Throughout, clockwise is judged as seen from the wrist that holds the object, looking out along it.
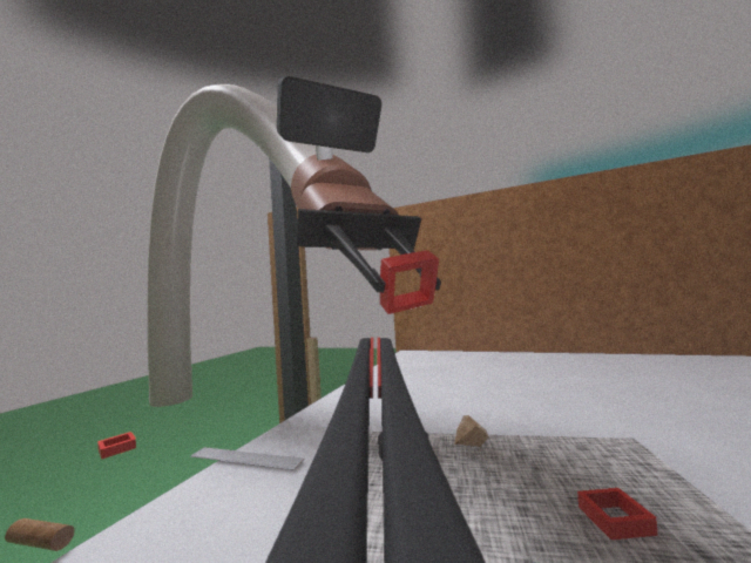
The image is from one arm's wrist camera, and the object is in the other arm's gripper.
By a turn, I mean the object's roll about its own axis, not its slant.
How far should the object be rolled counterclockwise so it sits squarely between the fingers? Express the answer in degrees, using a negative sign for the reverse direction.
10
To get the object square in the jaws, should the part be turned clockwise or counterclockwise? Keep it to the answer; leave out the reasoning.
Counterclockwise
